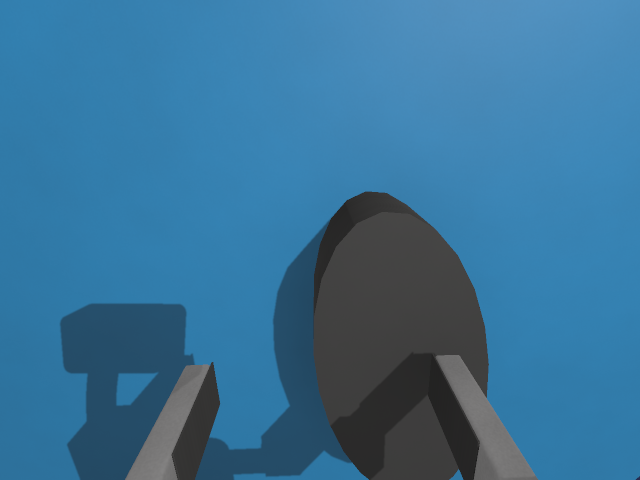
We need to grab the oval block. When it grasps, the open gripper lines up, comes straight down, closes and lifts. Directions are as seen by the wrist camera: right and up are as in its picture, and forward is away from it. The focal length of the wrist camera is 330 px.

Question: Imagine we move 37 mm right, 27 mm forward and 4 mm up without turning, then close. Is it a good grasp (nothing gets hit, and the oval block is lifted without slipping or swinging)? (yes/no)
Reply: yes

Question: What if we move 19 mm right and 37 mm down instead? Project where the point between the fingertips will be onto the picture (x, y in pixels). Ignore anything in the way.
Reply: [371, 471]

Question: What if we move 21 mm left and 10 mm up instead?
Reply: [271, 354]
